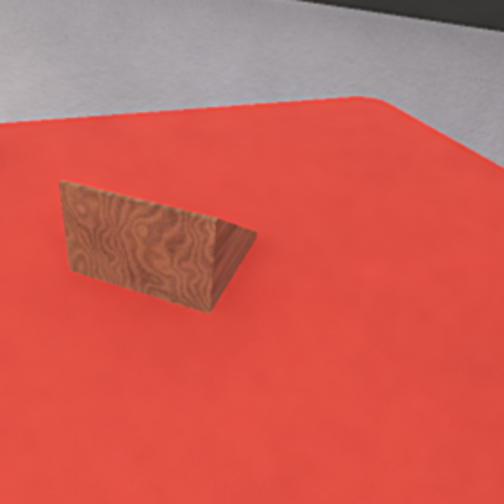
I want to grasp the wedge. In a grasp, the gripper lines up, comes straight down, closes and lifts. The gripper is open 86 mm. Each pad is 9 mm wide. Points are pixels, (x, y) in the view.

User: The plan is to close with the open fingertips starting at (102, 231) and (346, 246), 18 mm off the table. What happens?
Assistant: A finger hits the wedge on the way in.
